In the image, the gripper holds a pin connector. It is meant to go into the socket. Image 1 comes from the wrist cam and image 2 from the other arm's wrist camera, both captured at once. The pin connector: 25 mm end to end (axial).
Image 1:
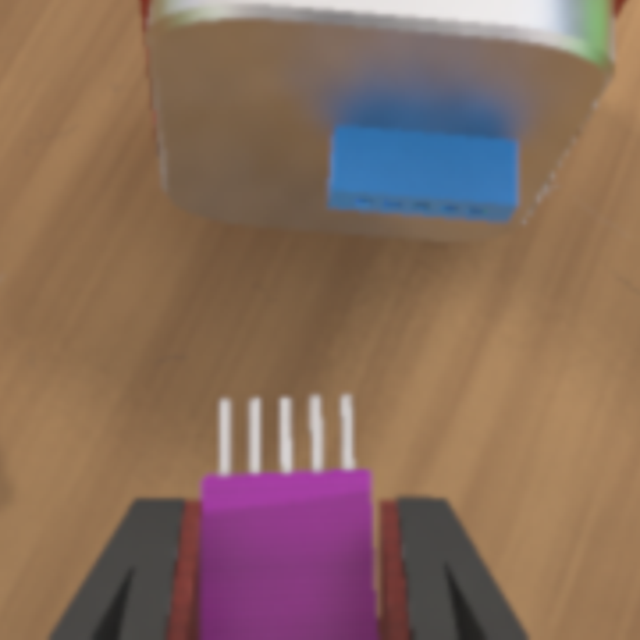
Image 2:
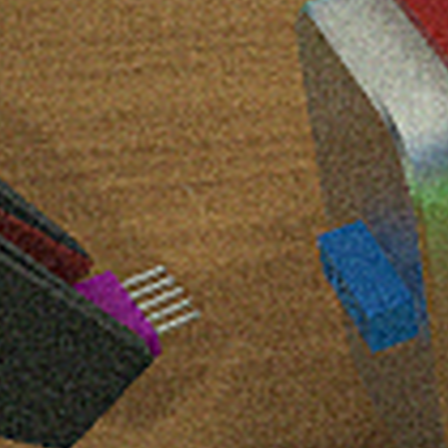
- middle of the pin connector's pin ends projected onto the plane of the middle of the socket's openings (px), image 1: (301, 197)
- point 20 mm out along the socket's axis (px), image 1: (411, 457)
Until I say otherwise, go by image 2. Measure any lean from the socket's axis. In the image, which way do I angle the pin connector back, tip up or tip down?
Tip down
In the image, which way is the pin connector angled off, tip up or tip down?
Tip up
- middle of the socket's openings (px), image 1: (421, 206)
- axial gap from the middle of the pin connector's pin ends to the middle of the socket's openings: 16.3 mm
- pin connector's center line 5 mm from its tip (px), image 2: (141, 308)
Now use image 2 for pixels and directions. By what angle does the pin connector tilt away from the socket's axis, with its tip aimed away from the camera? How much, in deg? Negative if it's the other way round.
4
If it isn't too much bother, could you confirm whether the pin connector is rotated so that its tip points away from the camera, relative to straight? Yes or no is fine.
Yes
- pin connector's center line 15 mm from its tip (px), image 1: (288, 609)
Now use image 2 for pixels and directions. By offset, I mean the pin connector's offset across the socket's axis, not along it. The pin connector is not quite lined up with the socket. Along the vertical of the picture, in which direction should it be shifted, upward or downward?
Downward
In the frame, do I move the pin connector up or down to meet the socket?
down
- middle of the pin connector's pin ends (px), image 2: (181, 291)
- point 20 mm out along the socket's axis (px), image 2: (179, 355)
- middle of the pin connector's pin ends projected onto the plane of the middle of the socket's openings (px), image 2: (312, 244)
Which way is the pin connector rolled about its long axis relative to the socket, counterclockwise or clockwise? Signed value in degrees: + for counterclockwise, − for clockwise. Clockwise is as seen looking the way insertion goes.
2
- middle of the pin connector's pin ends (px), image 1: (285, 398)
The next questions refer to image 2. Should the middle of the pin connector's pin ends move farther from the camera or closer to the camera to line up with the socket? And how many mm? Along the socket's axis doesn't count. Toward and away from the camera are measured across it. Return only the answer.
closer, 8.1 mm
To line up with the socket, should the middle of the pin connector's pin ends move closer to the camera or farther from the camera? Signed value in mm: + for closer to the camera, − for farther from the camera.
8.1
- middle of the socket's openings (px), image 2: (344, 293)
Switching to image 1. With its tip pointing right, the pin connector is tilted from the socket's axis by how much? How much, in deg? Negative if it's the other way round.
-6
